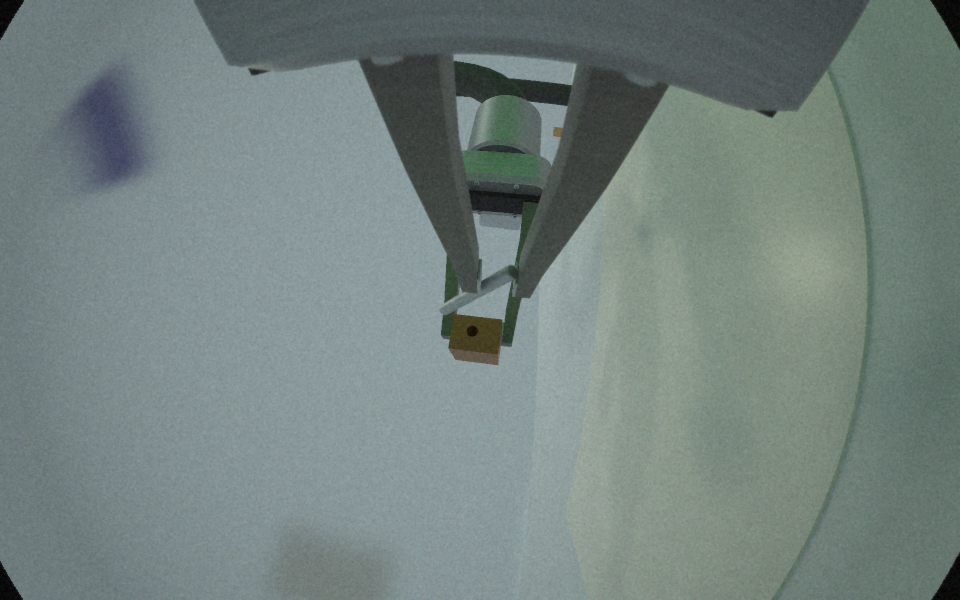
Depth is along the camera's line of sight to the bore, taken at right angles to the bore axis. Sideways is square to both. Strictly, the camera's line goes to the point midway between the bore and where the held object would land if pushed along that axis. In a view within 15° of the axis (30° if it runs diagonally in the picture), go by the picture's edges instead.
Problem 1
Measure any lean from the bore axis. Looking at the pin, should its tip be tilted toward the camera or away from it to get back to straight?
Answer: toward
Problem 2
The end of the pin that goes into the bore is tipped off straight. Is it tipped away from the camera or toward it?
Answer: away
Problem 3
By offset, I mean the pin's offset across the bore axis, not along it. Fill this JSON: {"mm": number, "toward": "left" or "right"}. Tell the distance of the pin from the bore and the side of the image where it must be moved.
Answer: {"mm": 12, "toward": "right"}
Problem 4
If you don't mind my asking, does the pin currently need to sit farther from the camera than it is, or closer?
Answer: closer
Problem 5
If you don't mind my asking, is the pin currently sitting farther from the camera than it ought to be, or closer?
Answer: farther
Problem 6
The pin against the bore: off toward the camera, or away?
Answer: away
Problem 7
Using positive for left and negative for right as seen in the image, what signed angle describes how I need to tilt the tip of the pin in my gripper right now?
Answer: -33°
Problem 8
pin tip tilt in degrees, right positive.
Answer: -33
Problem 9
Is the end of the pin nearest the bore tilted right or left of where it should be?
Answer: left
